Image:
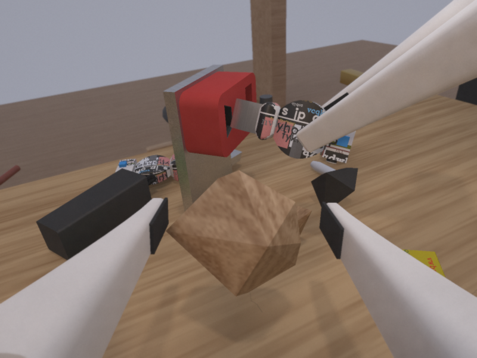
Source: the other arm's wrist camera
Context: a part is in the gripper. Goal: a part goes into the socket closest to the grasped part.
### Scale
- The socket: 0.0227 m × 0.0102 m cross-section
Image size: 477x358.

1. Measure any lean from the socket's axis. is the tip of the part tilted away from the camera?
no

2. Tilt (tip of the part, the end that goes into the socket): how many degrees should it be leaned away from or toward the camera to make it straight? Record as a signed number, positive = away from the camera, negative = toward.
4°

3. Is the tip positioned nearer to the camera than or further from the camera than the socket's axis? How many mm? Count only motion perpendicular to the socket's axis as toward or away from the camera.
Further, 1.5 mm

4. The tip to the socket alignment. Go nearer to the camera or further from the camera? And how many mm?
Nearer, 1.5 mm

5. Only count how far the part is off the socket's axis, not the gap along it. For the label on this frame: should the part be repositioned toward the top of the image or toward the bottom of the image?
Bottom

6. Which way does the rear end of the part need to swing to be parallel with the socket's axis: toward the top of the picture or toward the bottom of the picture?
Up

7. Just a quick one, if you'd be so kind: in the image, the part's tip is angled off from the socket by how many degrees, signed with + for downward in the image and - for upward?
-9°

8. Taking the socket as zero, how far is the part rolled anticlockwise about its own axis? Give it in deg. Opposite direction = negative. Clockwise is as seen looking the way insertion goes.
-21

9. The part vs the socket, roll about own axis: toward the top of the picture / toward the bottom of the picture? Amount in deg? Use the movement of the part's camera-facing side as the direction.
Up, 21°
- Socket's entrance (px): (228, 119)
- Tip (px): (235, 112)
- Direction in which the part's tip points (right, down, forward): [-0.92, -0.28, 0.27]
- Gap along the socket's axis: 3.4 mm
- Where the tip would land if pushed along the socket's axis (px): (230, 112)
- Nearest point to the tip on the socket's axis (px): (233, 119)
